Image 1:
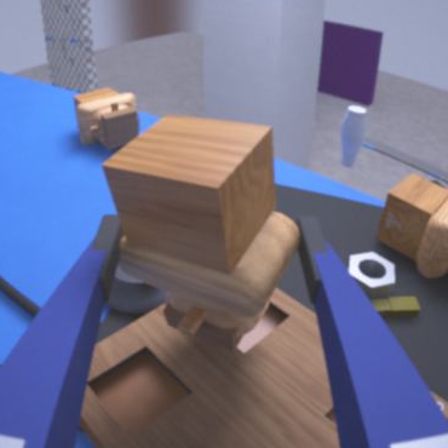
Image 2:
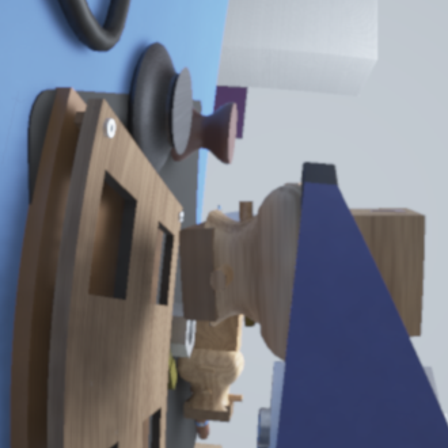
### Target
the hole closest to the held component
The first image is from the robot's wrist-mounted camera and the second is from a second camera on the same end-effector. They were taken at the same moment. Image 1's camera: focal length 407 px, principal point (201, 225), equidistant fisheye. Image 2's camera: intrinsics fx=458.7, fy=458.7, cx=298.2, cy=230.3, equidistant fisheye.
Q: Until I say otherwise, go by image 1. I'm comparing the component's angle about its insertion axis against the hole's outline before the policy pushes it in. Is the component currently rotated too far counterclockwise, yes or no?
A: Yes.
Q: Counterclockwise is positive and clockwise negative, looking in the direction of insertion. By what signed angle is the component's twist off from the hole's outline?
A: +18°
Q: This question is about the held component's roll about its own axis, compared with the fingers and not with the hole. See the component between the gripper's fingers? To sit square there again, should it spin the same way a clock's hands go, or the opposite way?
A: It should spin the opposite way to a clock's hands, by 29°.
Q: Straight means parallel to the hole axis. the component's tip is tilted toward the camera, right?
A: no
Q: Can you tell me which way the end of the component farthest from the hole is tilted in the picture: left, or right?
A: Left
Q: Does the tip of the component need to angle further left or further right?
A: Further left
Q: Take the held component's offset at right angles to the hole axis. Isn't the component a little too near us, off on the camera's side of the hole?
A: Yes
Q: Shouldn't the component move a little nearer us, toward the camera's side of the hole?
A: No
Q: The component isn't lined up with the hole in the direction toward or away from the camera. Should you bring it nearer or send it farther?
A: Farther
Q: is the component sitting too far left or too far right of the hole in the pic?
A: too far left
